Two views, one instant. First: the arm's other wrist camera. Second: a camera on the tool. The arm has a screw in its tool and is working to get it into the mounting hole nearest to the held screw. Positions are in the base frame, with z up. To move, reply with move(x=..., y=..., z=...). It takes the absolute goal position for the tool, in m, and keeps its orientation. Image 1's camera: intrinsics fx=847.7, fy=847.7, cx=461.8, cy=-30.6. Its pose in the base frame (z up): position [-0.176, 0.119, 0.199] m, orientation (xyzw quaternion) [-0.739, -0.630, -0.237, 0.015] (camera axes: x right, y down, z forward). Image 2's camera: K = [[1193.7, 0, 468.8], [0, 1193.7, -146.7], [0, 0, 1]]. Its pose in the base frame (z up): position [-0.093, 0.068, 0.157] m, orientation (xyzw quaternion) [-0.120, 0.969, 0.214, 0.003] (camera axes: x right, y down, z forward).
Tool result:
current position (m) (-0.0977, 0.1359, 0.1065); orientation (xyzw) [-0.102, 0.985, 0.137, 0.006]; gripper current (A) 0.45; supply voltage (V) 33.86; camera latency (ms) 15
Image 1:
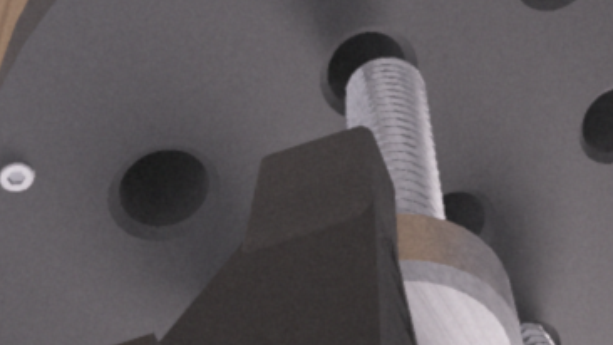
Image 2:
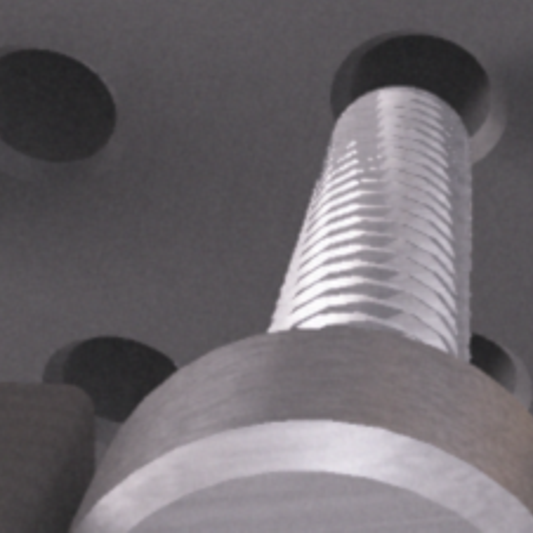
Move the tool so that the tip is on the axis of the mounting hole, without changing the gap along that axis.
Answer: move(x=-0.0988, y=0.1348, z=0.1065)

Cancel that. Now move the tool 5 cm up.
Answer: move(x=-0.0977, y=0.1359, z=0.1565)

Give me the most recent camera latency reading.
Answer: 15 ms
